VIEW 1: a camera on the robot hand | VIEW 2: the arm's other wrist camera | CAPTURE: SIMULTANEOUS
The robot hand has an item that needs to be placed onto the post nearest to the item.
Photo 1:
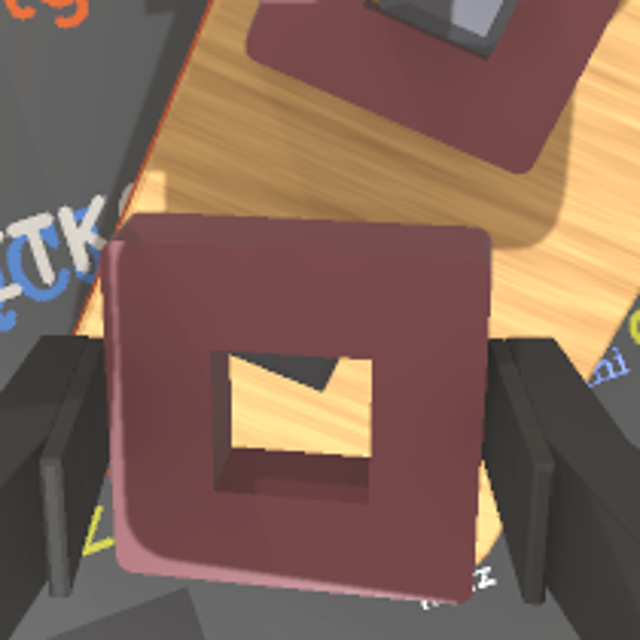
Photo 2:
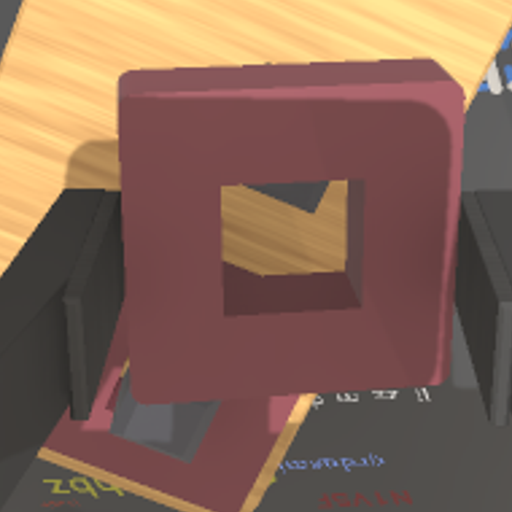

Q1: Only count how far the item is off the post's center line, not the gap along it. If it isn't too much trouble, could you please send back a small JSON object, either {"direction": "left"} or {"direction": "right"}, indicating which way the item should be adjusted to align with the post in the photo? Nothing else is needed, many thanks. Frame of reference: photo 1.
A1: {"direction": "left"}
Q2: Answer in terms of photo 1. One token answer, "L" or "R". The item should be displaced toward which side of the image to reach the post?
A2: L
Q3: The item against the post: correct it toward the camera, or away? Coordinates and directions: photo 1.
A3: away
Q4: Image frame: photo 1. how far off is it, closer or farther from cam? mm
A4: closer, 0.7 mm
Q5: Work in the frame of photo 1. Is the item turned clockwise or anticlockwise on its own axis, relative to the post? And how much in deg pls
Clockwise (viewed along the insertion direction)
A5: 24° anticlockwise
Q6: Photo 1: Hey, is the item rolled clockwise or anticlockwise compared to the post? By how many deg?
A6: 24° anticlockwise
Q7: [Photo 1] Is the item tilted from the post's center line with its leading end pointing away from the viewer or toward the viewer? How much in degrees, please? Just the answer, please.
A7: 1° toward
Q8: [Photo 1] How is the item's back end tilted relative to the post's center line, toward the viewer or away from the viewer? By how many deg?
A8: 1° away
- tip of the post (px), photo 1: (295, 333)
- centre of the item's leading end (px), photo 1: (304, 385)
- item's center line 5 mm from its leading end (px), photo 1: (297, 406)
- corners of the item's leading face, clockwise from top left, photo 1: (125, 209), (493, 226), (473, 553), (140, 522)
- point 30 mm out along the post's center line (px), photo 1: (294, 450)
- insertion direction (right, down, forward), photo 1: [0.04, -0.34, 0.94]
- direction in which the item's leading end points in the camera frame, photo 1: [0.18, -0.35, 0.92]
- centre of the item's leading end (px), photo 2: (281, 214)
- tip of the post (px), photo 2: (289, 160)
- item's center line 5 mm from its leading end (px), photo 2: (287, 231)
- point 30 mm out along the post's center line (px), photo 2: (288, 259)
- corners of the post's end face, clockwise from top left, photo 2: (270, 116), (336, 143), (306, 203), (242, 176)
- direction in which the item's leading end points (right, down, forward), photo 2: [-0.11, -0.32, 0.94]
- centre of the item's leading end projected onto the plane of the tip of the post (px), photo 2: (282, 165)
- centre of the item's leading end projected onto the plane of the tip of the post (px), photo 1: (303, 327)
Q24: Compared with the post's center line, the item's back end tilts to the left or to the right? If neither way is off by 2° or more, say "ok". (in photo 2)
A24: right
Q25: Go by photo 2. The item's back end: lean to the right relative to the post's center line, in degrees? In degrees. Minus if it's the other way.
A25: 8
